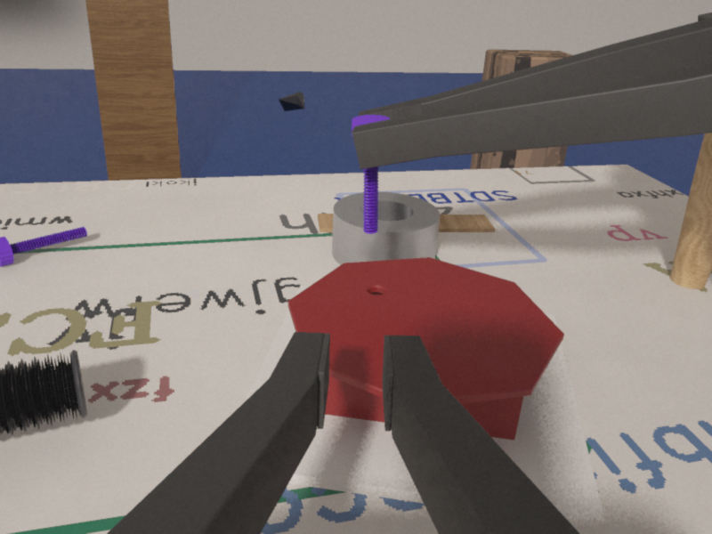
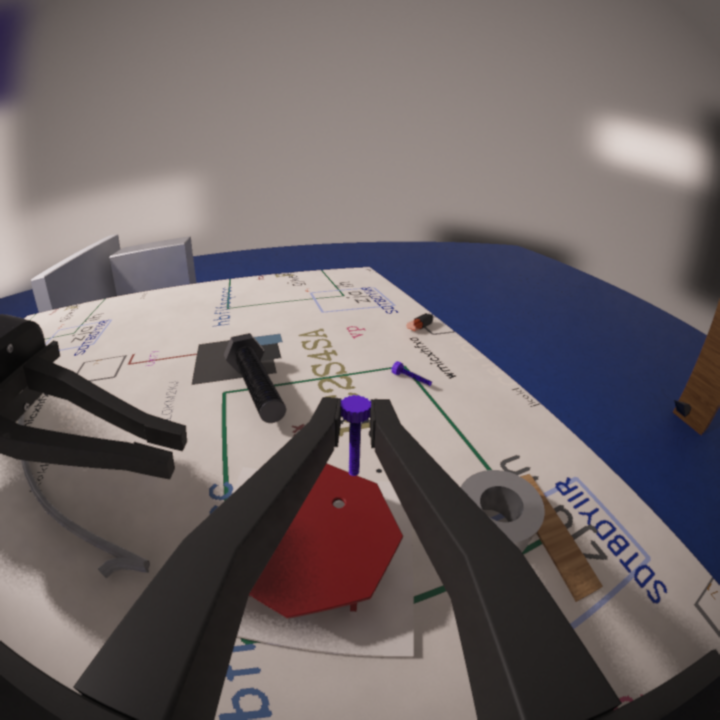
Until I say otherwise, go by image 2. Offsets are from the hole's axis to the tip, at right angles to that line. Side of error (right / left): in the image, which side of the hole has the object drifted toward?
Right

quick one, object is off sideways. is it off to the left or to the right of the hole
to the right

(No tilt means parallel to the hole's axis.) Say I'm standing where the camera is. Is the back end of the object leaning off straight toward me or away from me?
Away

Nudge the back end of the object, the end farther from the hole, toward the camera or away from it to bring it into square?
Toward the camera

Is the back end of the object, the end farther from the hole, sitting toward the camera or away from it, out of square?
Away from it

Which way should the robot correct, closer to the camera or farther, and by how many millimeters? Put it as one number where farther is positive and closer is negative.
-3 mm

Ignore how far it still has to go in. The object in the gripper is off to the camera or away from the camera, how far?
Away from the camera, 3 mm.
